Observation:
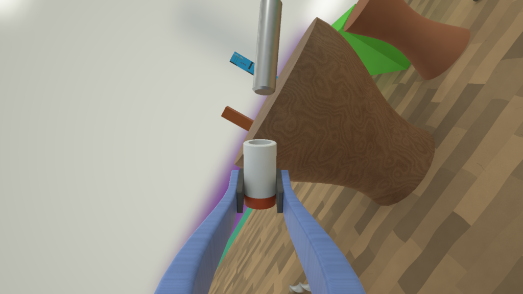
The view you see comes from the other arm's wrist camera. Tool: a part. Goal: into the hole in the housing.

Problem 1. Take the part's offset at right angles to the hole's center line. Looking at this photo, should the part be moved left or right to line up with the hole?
It should be moved left.
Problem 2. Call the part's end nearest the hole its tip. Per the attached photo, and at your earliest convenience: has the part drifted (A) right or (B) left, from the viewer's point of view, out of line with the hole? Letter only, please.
A
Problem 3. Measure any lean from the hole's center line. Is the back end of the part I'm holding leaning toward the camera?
No.
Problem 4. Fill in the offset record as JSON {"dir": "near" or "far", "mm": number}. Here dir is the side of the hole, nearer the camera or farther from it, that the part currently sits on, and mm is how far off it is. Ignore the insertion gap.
{"dir": "near", "mm": 3.8}
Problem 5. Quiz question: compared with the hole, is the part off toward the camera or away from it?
Toward it
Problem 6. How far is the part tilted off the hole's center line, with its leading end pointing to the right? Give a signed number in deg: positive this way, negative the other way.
-5
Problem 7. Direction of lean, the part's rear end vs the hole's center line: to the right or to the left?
Right
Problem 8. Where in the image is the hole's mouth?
[259, 142]
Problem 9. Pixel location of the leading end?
[263, 92]
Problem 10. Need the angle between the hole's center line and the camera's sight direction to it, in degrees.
78
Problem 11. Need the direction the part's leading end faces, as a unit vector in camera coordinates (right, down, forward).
[-0.08, 0.99, -0.13]
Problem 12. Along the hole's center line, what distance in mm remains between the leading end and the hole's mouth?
22.0 mm
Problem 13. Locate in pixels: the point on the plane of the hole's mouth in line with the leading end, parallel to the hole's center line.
[263, 144]
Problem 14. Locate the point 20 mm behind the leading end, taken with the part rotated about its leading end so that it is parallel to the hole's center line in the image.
[263, 41]
